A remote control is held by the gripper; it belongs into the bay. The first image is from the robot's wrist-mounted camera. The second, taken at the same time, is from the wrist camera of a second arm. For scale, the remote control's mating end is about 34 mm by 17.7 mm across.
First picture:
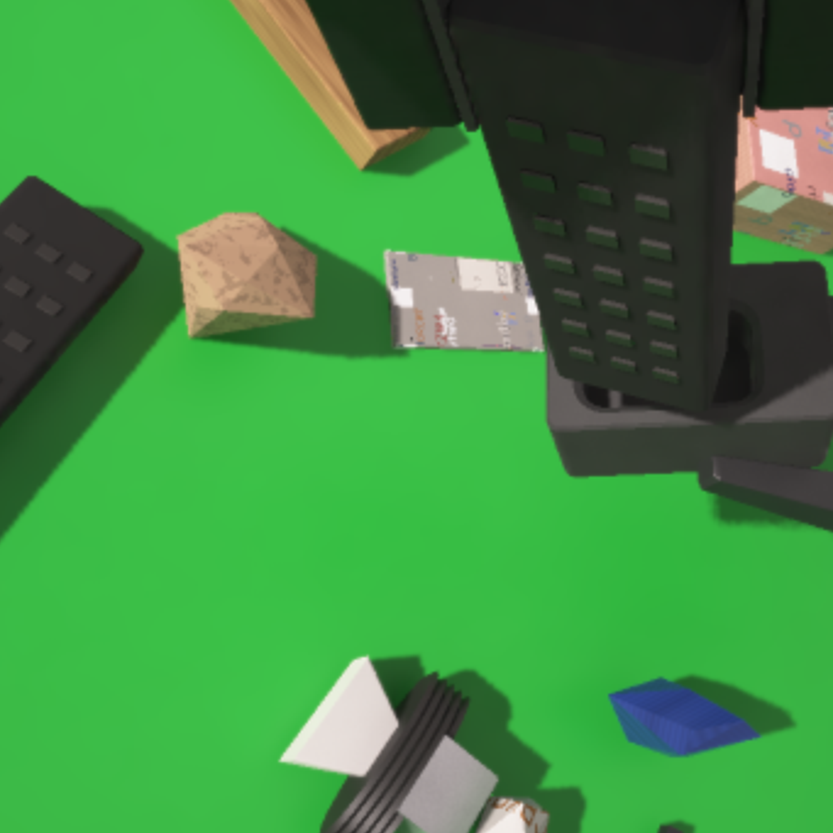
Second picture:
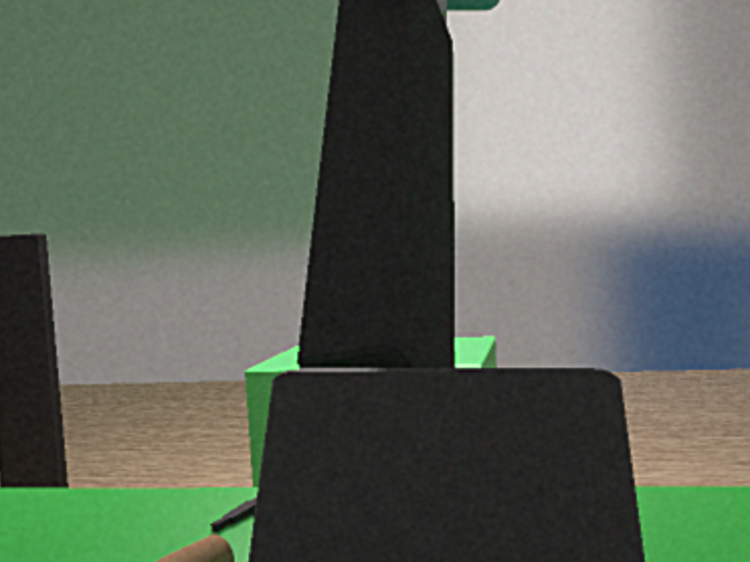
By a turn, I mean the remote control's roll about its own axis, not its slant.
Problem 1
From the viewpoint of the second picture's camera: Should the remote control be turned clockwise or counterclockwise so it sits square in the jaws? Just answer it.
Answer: clockwise
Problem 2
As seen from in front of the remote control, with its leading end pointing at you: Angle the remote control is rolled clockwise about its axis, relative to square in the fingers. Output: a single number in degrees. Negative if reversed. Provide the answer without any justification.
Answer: -18
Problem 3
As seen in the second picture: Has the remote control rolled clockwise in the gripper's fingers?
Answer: no
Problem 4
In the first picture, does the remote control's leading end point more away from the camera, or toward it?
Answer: away
